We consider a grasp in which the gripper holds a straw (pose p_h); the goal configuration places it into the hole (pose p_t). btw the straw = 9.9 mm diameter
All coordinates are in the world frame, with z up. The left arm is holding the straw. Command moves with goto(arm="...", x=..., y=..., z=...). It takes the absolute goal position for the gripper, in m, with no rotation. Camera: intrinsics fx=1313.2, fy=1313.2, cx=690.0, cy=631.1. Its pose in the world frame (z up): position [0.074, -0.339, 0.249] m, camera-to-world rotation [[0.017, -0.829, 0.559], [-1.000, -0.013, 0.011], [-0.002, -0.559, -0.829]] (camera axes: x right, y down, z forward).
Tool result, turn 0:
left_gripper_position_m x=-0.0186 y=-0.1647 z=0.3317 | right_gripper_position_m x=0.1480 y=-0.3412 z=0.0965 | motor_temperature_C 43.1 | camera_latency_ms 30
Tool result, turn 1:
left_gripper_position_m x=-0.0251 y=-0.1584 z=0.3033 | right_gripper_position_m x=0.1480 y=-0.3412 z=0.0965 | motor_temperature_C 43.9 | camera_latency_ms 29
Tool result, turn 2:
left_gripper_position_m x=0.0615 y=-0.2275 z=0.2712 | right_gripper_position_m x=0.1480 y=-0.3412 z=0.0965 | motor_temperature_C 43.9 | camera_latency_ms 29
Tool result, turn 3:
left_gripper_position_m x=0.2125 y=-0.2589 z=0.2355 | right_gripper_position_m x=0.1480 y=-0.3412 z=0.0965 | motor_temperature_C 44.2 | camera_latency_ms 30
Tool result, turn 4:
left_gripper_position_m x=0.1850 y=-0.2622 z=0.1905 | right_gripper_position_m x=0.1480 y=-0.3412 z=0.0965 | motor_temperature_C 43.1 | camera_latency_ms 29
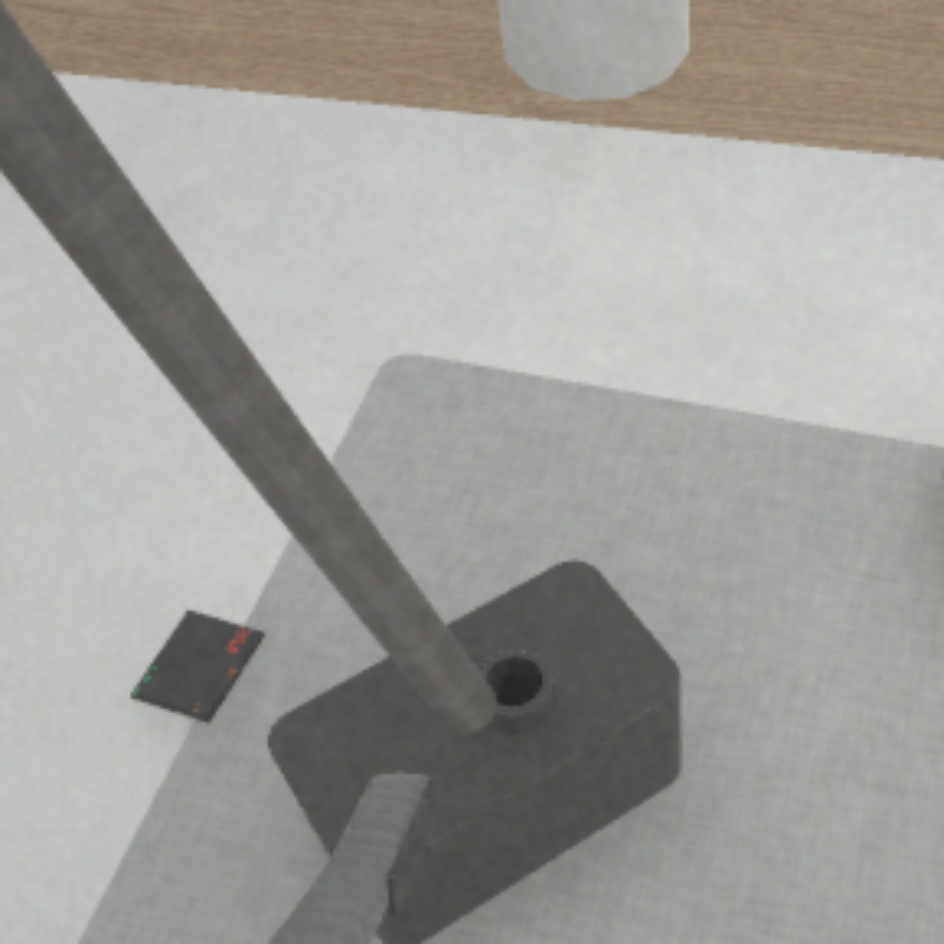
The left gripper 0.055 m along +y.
goto(arm="left", x=0.1850, y=-0.2072, z=0.1905)

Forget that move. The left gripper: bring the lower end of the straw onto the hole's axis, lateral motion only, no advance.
goto(arm="left", x=0.1987, y=-0.2670, z=0.1905)

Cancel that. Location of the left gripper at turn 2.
x=0.0615 y=-0.2275 z=0.2712
